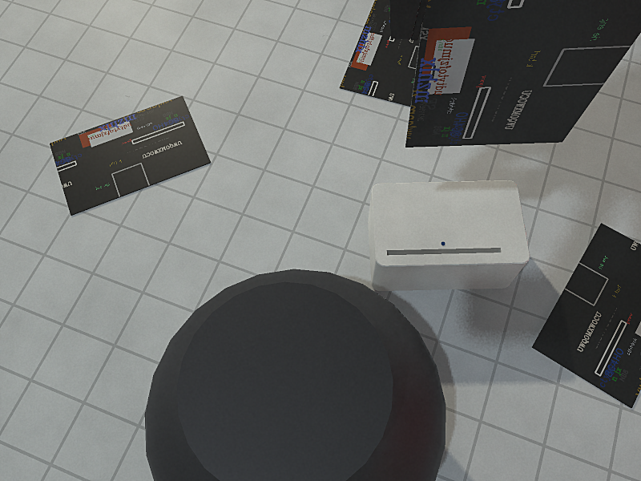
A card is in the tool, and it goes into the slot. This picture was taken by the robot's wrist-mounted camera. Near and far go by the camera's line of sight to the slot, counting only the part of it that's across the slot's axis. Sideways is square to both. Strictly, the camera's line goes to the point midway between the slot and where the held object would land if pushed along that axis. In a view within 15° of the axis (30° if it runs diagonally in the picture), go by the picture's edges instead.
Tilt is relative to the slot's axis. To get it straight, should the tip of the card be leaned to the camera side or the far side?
Lean it 9° to the camera side.

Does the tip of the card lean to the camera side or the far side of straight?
It leans to the far side, by 9°.

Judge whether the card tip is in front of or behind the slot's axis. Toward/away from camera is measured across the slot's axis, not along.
Behind

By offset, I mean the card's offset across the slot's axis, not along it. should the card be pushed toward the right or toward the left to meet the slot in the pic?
toward the right

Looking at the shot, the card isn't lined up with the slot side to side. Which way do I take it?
Right
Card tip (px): (482, 144)
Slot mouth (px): (443, 251)
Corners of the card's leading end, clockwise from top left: (409, 145), (557, 140), (557, 142), (409, 147)
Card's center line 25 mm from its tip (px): (497, 109)
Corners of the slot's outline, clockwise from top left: (386, 250), (500, 247), (501, 252), (387, 255)
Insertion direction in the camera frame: [0.02, 0.41, 0.91]
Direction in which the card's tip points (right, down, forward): [0.08, 0.28, 0.96]
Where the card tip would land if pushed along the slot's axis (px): (440, 247)
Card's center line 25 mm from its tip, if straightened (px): (501, 99)
